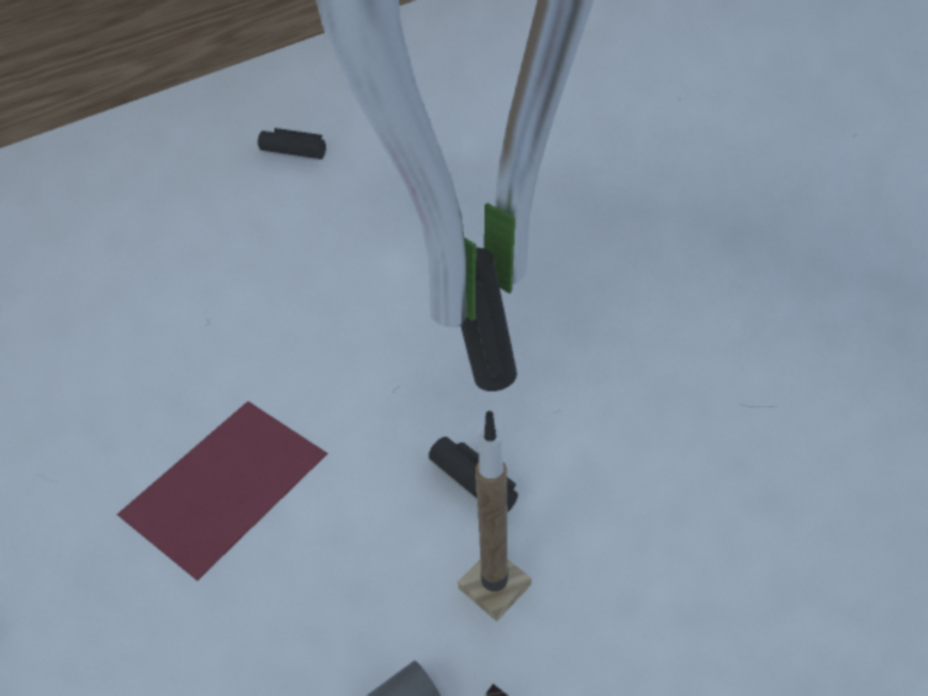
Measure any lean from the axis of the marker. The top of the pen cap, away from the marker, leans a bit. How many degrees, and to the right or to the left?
9° to the left
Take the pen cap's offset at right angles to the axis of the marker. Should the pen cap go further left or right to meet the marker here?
left
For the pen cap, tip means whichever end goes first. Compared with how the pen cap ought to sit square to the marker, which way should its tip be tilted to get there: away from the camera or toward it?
Away from the camera
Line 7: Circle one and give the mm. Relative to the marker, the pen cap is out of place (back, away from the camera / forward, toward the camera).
Back, away from the camera, 3.7 mm
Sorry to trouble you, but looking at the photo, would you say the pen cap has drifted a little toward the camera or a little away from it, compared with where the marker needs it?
away
